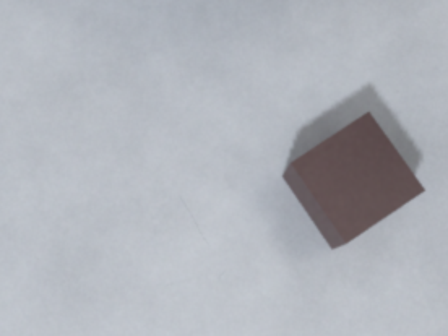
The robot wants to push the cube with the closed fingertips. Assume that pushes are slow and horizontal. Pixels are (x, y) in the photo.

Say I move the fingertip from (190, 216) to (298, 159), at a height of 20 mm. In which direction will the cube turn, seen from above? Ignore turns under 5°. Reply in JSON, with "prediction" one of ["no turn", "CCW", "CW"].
{"prediction": "CW"}
